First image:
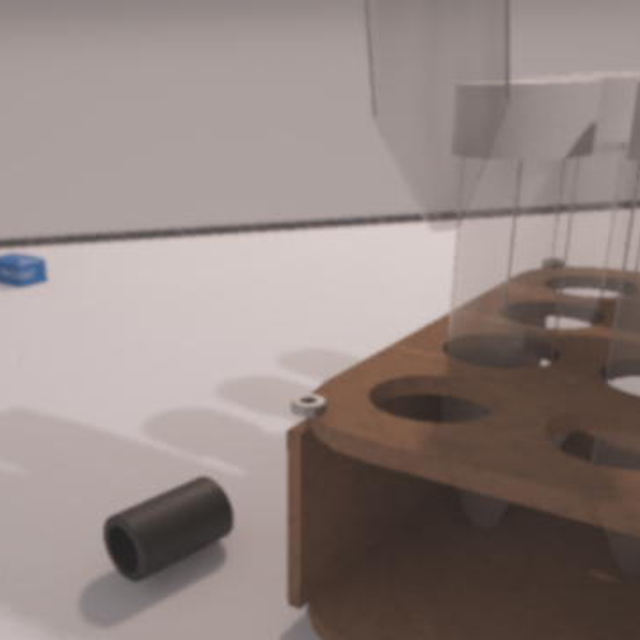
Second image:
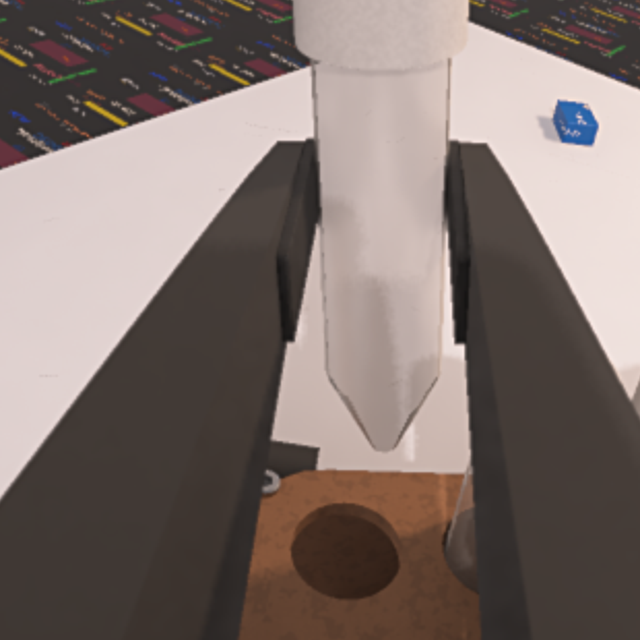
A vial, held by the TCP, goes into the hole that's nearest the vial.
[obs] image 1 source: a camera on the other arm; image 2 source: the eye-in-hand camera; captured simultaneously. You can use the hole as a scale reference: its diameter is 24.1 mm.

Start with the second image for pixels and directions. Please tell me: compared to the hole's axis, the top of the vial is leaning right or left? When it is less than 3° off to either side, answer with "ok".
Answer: left
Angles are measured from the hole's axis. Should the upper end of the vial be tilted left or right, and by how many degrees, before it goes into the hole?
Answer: Right, 8.8 degrees
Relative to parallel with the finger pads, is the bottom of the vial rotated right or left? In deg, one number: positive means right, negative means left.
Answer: 0.0
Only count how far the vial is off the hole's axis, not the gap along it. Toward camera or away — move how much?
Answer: 3 mm toward the camera.
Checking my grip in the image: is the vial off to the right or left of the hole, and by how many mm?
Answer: Right, 3 mm
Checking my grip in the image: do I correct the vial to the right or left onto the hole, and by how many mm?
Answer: Left, 3 mm
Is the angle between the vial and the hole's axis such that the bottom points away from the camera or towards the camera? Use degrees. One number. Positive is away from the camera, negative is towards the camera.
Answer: -1.2
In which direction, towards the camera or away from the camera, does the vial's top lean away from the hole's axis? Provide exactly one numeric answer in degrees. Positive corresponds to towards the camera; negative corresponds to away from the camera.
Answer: -1.2
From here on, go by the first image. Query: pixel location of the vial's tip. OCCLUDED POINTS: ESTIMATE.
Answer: (444, 226)
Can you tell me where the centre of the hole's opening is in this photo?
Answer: (433, 397)
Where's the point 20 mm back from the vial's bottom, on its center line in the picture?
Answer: (440, 107)
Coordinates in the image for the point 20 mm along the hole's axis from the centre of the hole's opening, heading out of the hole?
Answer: (440, 292)
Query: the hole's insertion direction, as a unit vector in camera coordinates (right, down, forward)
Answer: [0.03, 0.92, 0.40]
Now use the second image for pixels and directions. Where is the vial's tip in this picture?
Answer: (384, 442)
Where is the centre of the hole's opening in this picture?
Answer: (346, 548)
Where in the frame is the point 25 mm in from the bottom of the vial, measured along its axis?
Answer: (383, 342)
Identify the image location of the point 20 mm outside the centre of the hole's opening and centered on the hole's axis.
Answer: (358, 485)
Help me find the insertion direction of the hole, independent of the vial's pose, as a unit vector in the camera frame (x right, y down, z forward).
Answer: [-0.16, 0.85, 0.51]
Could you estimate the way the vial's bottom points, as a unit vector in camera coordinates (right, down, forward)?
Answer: [-0.01, 0.88, 0.48]
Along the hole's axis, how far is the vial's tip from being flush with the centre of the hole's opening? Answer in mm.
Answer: 31 mm
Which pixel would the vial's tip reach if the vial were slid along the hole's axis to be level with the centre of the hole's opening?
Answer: (364, 542)
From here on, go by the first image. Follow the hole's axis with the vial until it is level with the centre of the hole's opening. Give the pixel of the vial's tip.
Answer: (433, 389)
